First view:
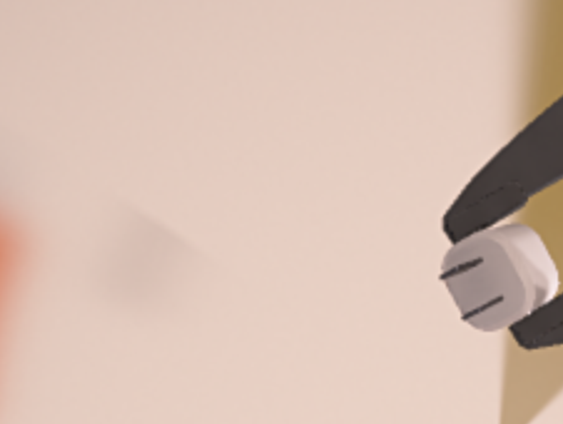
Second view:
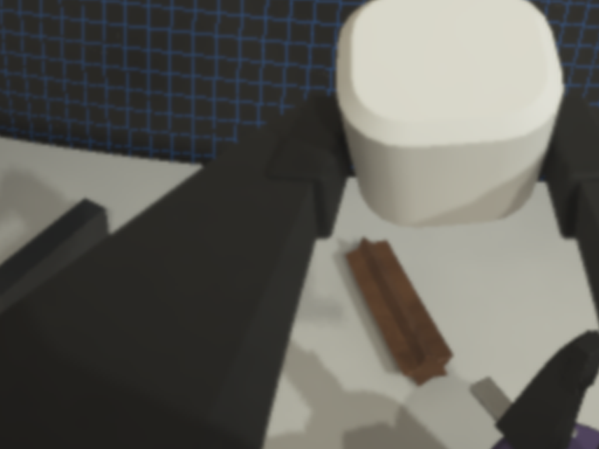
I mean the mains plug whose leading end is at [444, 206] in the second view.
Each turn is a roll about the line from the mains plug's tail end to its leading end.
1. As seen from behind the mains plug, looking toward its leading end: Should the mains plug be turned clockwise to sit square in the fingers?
yes
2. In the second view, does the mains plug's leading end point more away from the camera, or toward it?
away
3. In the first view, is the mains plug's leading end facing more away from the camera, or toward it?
toward
